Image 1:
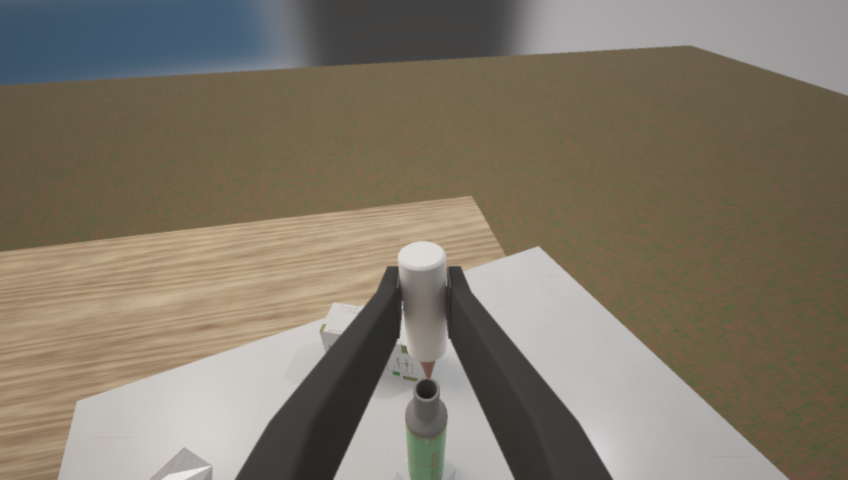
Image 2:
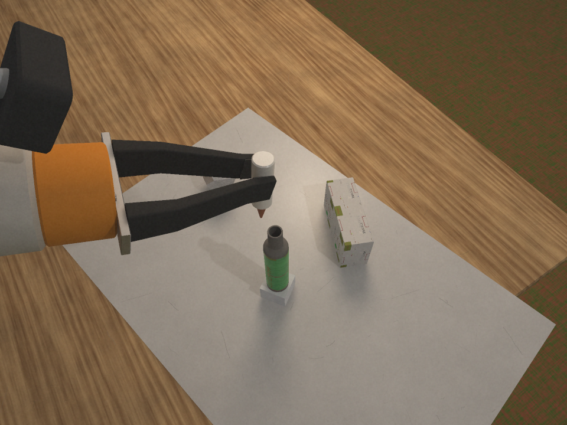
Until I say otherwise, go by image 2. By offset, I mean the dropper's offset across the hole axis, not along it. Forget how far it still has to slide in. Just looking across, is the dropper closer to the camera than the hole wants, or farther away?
closer
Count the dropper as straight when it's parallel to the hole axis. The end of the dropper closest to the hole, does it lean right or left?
It leans left.
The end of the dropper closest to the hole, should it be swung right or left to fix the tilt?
It should be swung right.
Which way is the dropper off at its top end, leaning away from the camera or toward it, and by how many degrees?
Away from the camera, 4°
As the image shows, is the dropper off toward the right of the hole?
No
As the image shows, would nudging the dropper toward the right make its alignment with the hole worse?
No
